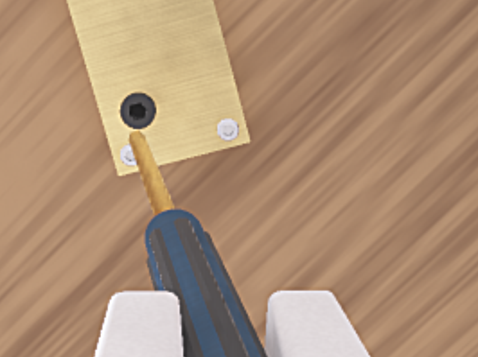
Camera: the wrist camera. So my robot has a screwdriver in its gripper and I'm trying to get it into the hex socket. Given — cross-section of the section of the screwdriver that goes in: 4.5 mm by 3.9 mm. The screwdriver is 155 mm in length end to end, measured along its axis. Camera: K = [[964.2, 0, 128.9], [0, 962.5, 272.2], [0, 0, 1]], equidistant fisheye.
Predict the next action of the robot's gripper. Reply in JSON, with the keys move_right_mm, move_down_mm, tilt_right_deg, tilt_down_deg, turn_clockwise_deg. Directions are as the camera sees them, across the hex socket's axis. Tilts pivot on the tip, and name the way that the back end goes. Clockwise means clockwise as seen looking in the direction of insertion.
{"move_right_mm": -0.5, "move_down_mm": -3.0, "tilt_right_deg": -7, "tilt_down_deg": -2, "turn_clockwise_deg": 2}
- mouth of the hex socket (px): (137, 111)
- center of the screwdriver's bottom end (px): (136, 137)
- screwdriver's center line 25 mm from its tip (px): (145, 161)
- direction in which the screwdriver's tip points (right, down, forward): [-0.08, -0.37, 0.93]
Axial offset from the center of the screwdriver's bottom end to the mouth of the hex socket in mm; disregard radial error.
Hard to tell from nearly end-on: roughly 19 to 48 mm. A side view would help.
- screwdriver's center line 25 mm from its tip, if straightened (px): (132, 157)
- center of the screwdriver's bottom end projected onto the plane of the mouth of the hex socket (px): (139, 121)
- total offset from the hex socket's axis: 3 mm
